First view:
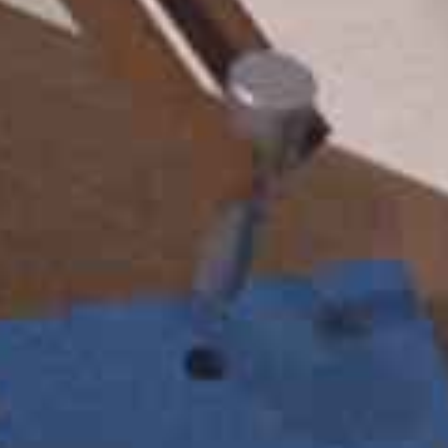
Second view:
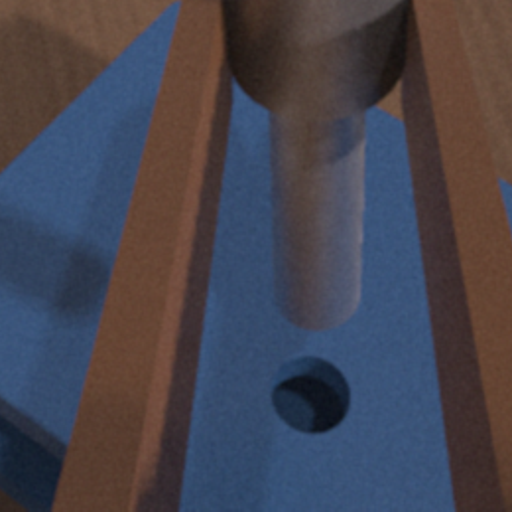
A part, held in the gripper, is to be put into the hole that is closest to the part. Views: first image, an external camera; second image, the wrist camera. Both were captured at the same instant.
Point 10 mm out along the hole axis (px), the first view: (208, 337)
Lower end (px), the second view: (317, 292)
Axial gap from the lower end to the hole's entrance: 26.2 mm
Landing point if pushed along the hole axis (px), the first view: (213, 356)

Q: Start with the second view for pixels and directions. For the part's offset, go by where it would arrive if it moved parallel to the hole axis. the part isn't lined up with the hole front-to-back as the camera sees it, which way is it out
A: forward, toward the camera

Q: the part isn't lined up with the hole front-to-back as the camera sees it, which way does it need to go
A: back, away from the camera
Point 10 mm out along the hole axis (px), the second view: (321, 357)
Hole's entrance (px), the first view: (206, 363)

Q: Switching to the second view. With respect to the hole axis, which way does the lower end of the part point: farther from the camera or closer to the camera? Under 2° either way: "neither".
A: neither

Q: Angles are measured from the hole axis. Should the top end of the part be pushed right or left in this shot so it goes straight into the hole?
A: Right.
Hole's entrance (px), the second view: (310, 394)
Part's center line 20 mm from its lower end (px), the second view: (317, 191)
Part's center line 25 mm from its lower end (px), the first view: (239, 211)
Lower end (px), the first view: (219, 286)
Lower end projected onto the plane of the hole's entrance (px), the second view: (289, 395)

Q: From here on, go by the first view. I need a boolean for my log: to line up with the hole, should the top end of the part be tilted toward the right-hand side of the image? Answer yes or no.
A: no

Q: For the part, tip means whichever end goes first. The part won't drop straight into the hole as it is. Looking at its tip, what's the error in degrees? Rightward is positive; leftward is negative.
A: -7.7°
